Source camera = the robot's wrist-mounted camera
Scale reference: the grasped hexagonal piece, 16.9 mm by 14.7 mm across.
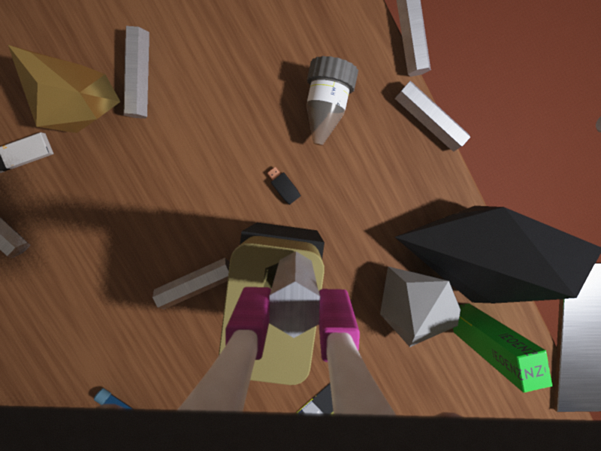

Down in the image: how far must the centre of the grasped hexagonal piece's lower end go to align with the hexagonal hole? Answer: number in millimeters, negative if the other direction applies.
5.8
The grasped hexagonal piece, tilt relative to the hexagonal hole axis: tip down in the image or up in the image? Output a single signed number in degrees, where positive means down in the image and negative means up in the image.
0.0
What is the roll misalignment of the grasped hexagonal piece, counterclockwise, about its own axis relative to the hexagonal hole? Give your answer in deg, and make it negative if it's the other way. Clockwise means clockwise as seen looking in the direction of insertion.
6.3
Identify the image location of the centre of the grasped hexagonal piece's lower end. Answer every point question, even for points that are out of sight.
(295, 269)
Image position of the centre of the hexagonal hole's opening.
(282, 280)
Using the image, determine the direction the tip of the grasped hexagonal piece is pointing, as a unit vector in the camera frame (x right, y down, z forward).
[-0.02, -0.08, 1.00]
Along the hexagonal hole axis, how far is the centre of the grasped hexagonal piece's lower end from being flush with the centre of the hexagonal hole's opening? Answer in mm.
Hard to tell from nearly end-on: probably 0 to 16 mm. A side view would help.
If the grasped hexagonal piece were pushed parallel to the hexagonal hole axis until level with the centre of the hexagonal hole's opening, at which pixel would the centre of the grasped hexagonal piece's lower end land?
(295, 268)
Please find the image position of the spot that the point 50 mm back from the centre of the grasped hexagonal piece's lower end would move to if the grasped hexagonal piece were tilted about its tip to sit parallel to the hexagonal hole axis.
(294, 301)
